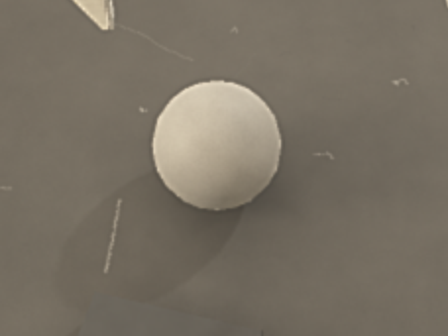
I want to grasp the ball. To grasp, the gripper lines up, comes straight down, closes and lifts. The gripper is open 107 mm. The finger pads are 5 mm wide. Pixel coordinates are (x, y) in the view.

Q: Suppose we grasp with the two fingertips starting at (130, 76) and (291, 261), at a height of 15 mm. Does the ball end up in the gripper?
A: Yes.
